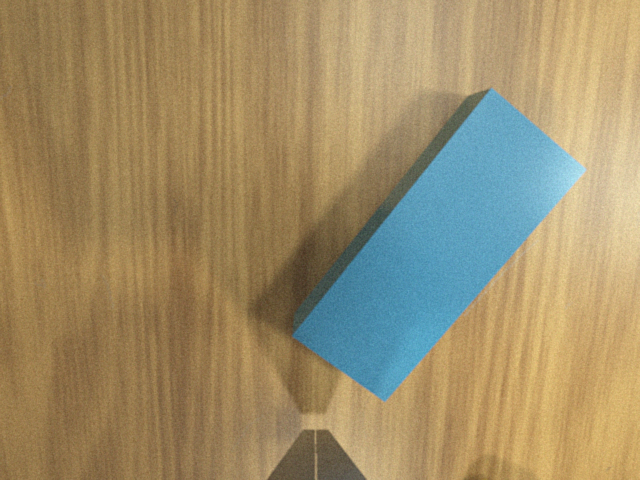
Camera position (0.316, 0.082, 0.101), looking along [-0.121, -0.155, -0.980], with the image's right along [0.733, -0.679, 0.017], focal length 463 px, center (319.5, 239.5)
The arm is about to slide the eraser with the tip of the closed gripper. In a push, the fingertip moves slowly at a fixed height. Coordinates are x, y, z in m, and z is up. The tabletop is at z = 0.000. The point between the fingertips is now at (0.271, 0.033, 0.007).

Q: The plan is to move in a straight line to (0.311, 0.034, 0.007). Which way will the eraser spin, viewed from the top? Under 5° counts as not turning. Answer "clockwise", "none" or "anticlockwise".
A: anticlockwise

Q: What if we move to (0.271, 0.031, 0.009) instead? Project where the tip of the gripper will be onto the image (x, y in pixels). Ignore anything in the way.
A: (321, 454)

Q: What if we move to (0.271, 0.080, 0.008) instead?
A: (163, 301)

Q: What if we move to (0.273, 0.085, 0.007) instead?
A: (150, 277)
